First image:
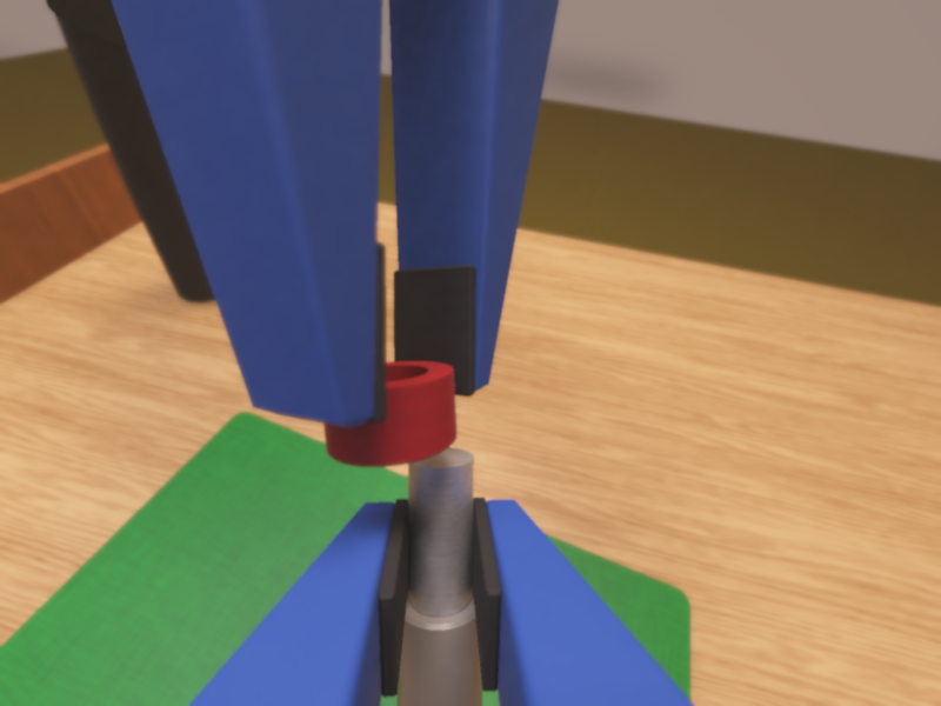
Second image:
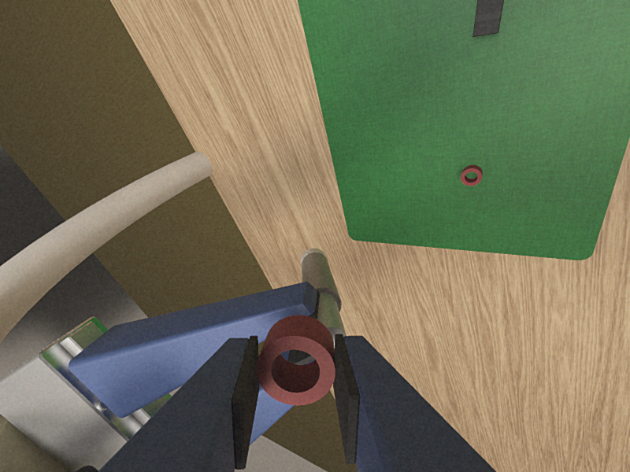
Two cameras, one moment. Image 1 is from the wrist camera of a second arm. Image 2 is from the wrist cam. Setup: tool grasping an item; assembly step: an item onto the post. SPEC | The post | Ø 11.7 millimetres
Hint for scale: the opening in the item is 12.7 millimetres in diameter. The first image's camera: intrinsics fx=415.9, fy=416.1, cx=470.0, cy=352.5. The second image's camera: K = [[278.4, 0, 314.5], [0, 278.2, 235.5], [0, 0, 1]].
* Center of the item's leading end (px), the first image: [393, 440]
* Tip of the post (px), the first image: [441, 456]
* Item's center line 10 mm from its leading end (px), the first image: [388, 379]
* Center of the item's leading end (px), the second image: [299, 346]
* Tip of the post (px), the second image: [329, 343]
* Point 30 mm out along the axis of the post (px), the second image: [345, 427]
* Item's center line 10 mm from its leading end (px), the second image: [295, 368]
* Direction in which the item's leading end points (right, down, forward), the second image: [0.04, -0.21, 0.98]
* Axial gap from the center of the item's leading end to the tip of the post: 4.9 mm
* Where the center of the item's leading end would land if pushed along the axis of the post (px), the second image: [299, 336]
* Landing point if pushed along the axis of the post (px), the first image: [393, 470]
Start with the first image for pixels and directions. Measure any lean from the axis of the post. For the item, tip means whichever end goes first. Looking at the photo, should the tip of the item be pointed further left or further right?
It should be pointed further left.
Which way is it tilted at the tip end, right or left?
right
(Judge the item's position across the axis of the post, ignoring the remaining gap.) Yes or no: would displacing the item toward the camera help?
No
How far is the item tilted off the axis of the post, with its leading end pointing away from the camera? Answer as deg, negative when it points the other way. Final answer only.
+4
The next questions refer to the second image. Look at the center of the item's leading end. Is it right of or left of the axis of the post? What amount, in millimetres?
Left, 9.3 mm
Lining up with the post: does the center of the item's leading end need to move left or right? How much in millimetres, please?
Right, 9.3 mm
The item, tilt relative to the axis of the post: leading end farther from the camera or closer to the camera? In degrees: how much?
Farther, 1°
